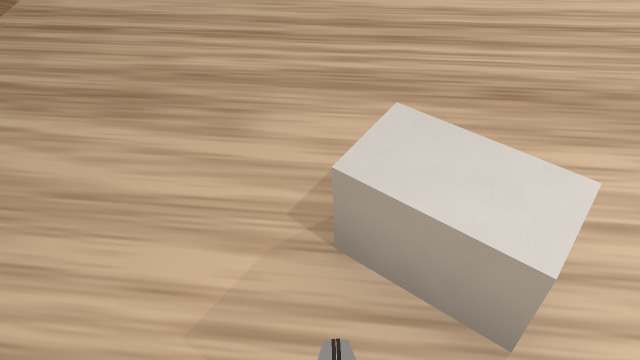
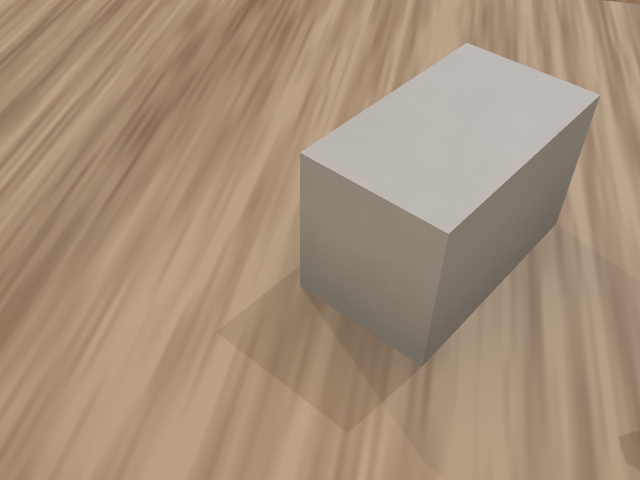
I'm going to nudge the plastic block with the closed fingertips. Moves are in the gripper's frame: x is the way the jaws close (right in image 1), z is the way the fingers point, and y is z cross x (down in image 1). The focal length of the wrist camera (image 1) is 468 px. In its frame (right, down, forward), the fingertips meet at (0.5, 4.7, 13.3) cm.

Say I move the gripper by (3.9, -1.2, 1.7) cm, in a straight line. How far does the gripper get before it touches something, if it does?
All the way

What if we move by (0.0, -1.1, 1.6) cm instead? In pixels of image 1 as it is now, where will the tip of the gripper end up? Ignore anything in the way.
(333, 287)

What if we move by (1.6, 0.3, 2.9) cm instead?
(380, 308)

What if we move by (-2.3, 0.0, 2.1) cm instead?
(263, 316)

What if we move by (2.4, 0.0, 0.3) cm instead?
(419, 337)

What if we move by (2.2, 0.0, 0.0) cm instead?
(413, 344)
